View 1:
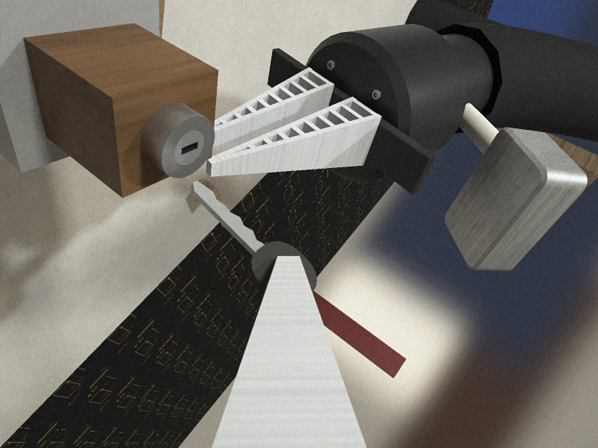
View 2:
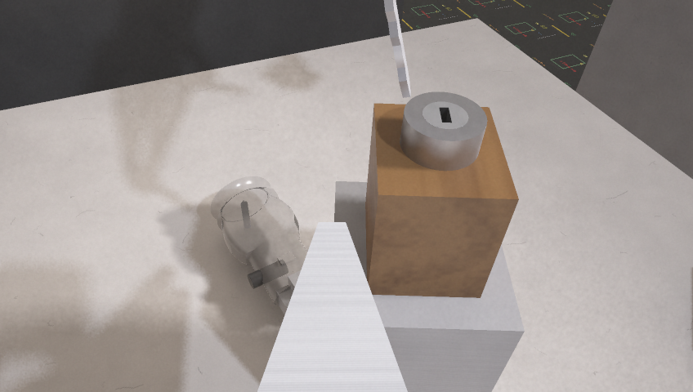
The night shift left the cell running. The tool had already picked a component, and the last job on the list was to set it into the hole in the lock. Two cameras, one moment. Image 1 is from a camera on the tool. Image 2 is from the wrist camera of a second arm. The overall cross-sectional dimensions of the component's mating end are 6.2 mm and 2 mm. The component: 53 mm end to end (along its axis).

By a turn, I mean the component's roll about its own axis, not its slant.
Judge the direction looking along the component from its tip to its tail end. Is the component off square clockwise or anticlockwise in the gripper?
anticlockwise
